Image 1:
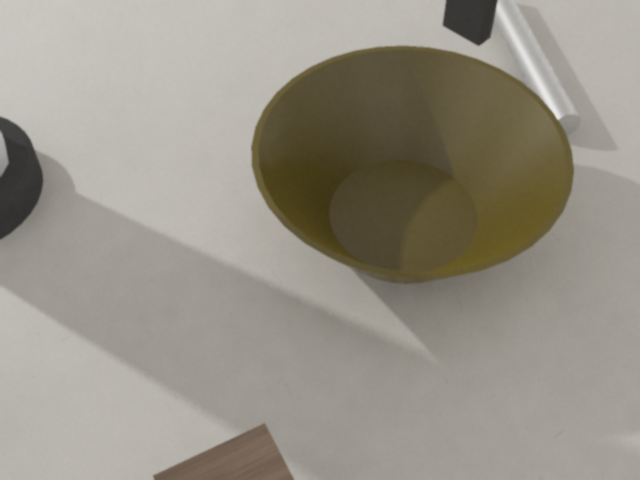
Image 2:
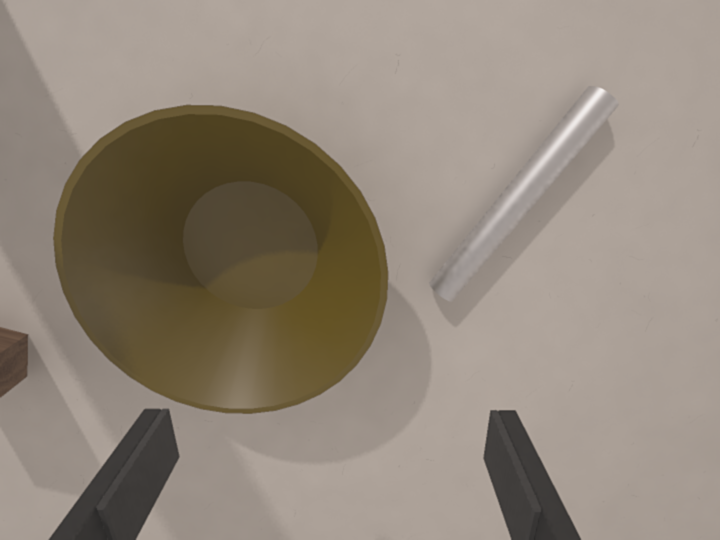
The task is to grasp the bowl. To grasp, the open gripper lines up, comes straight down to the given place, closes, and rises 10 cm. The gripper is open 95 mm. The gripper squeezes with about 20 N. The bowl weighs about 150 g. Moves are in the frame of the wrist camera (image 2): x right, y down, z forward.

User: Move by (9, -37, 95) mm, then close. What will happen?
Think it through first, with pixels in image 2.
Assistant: Open fingertips: (272, 294) and (447, 294)
Their height above the table: 27 mm
Way in: clear.
The fingers overlap it by 26 mm from their tips.
Width at the pads: 28 mm
Once gripped, the pads press on it about 30° from head-on.
Weight: about 150 g
Center of mass: (241, 260), 67 mm horizontally from the middle of where it's gripped
That's more twist than the pads can resist.
Answer: It swings in the fingers, since they grip too far from its center of mass.
